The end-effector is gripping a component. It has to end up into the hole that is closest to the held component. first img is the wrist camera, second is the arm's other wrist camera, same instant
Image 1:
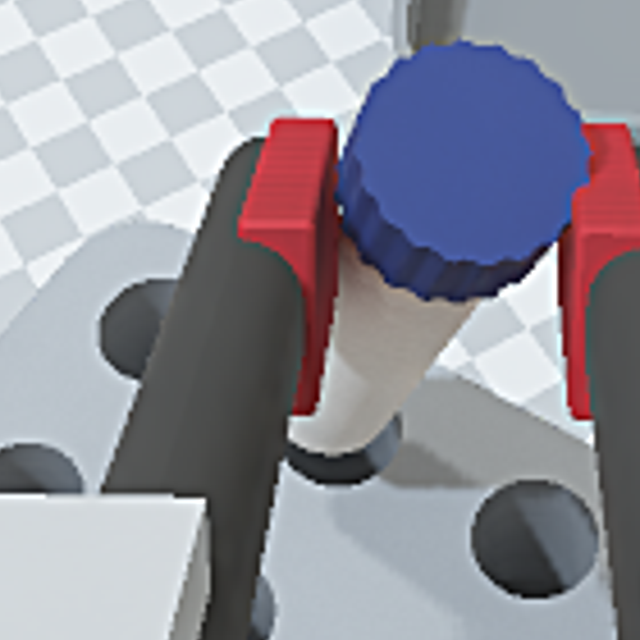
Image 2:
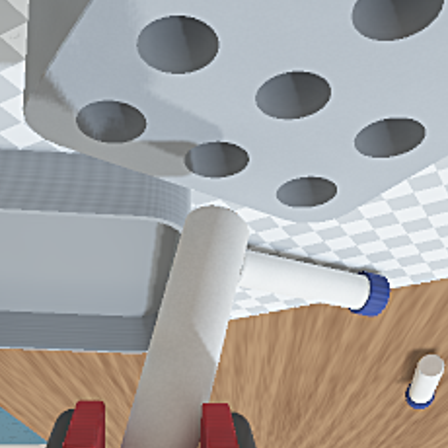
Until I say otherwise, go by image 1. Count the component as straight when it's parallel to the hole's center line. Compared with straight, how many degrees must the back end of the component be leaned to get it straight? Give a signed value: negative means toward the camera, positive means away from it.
+14°
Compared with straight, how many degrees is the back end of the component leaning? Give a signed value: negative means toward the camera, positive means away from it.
-14°
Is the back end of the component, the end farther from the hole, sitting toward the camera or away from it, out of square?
Toward the camera
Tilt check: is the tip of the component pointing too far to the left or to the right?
left
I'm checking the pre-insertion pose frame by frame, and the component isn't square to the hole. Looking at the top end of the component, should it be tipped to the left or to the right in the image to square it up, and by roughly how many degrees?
To the left, about 11°
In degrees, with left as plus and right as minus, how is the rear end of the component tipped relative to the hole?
-11°
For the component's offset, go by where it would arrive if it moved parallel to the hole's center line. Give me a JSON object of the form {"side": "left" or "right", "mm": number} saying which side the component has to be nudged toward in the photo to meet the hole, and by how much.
{"side": "right", "mm": 1}
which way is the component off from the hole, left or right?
left
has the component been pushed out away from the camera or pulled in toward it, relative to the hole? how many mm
pulled in toward the camera, 5 mm
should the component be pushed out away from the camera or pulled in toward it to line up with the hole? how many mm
pushed out away from the camera, 5 mm
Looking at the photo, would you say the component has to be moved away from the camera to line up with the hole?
Yes
